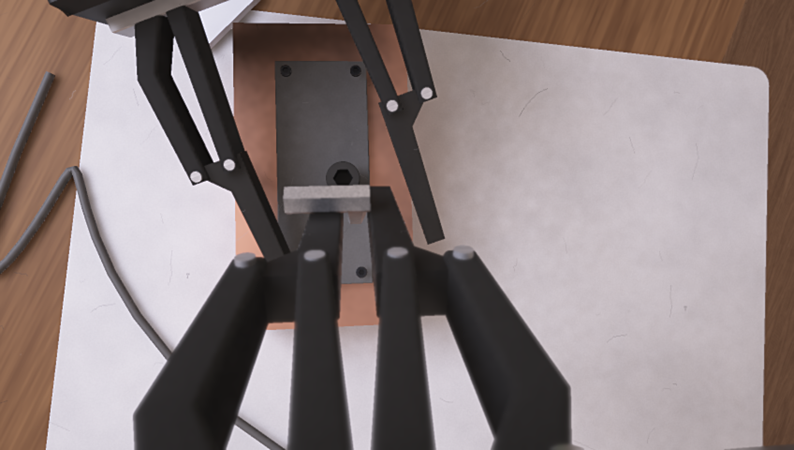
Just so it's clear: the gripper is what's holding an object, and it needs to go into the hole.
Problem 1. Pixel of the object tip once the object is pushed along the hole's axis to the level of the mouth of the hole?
(355, 219)

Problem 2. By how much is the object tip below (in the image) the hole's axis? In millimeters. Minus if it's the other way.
20

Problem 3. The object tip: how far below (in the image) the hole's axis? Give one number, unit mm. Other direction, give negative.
20

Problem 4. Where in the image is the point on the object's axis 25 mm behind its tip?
(355, 209)

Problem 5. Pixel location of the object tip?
(355, 215)

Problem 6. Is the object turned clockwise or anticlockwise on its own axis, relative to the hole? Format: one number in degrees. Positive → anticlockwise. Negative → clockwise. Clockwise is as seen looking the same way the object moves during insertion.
0.0

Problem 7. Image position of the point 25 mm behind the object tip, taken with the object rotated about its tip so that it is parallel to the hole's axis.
(355, 209)

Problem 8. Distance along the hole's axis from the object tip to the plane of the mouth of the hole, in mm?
Can't tell exactly from nearly end-on: probably 11 to 34 mm. A look from the side would help.

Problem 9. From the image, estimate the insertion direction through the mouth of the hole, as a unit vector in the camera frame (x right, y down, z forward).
[-0.09, 0.06, 0.99]

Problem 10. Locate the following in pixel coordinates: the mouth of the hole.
(342, 178)

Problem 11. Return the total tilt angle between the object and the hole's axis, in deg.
0.2
